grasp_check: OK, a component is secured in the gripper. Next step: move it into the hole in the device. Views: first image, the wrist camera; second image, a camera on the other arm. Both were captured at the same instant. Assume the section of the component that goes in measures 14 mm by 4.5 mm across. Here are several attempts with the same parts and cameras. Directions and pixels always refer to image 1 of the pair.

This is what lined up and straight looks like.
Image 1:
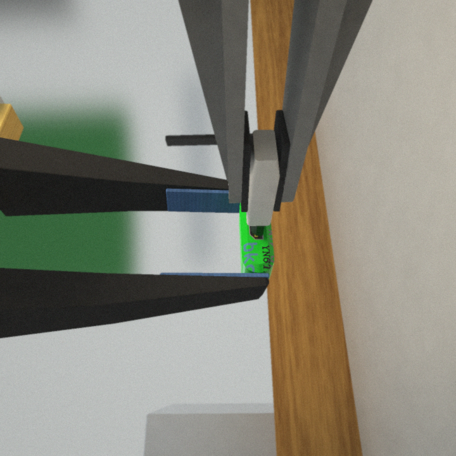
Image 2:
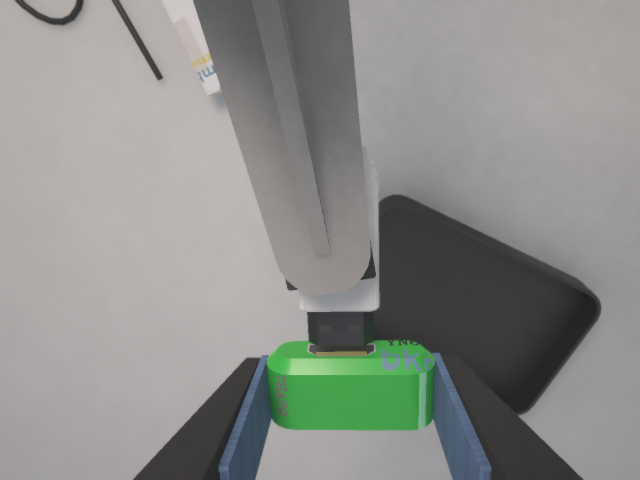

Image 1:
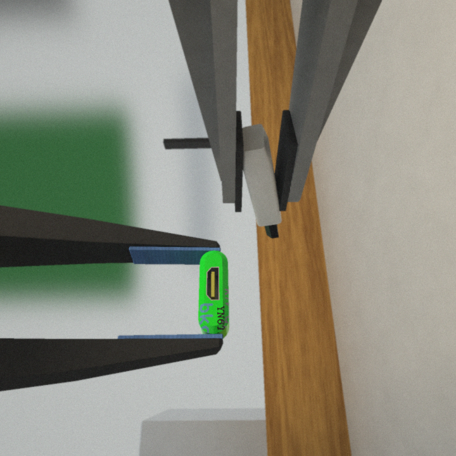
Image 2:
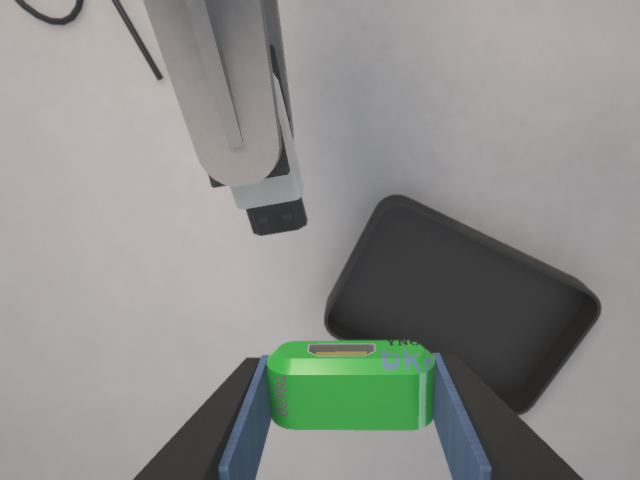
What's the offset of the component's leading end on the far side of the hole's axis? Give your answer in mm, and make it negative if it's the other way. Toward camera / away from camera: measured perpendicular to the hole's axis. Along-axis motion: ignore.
18

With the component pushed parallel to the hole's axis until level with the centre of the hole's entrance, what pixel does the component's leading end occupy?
(266, 249)

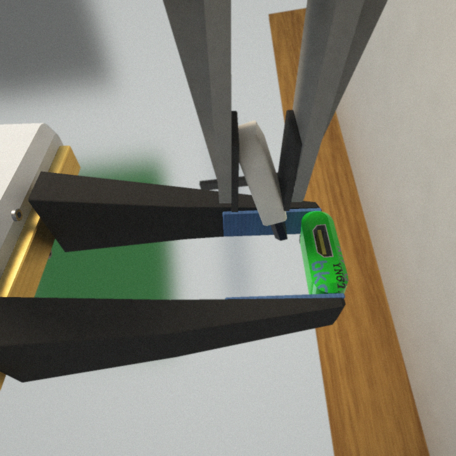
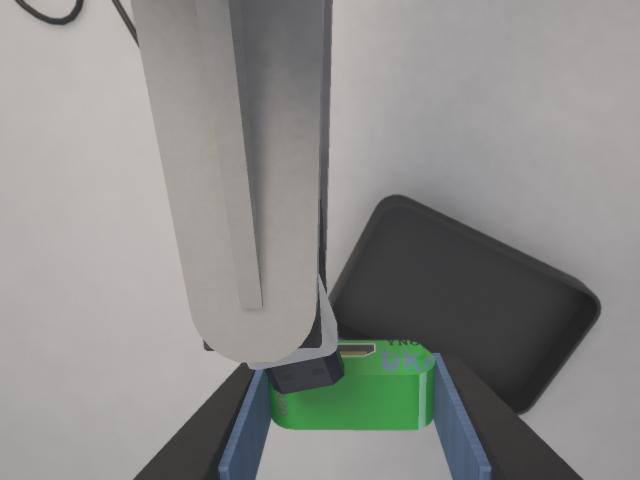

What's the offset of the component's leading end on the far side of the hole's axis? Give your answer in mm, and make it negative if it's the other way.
3

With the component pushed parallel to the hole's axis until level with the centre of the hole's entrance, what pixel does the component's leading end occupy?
(280, 231)

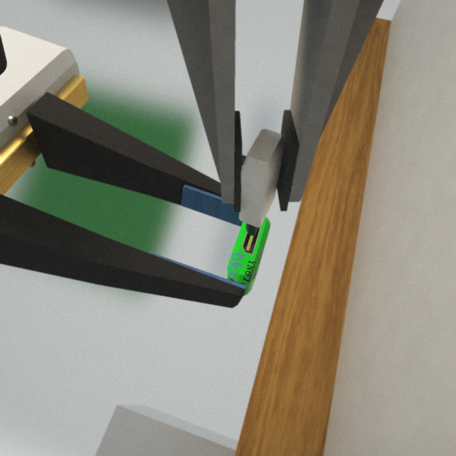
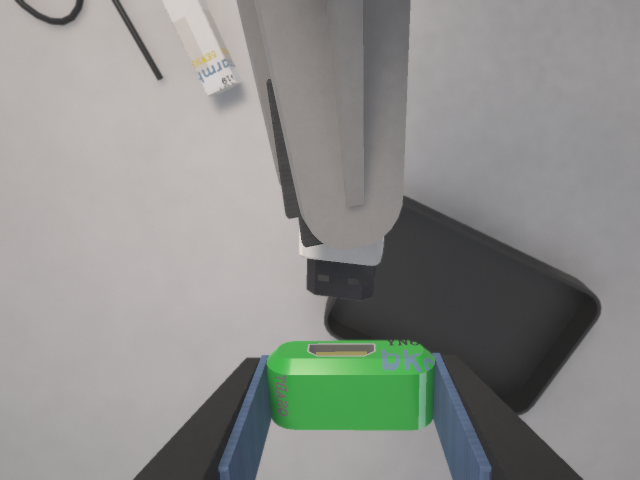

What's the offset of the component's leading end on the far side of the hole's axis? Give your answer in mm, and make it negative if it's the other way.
0

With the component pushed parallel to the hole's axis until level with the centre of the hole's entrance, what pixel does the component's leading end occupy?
(251, 238)

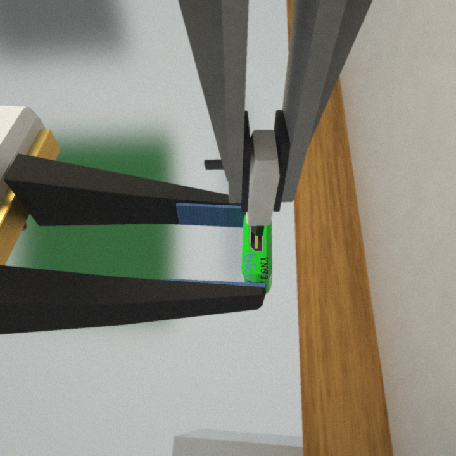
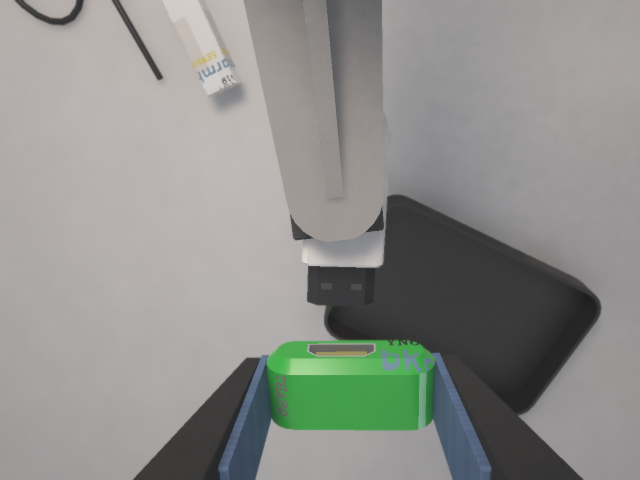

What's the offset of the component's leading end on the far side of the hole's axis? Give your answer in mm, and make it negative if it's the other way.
0

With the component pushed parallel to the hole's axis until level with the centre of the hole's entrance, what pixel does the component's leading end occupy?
(256, 236)

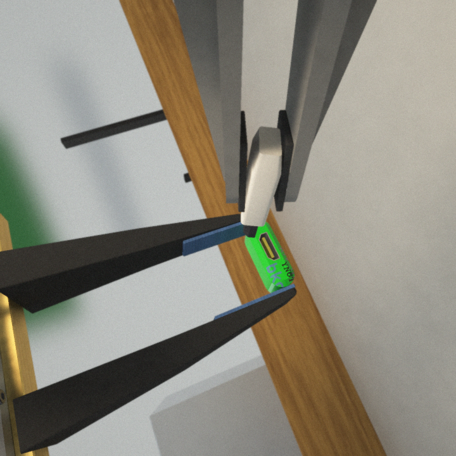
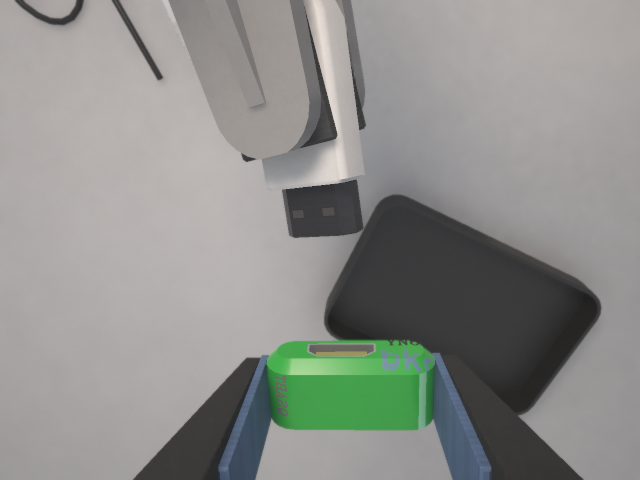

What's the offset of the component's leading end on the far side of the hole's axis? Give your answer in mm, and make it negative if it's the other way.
-6

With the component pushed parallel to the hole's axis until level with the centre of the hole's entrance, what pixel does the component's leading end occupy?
(243, 251)
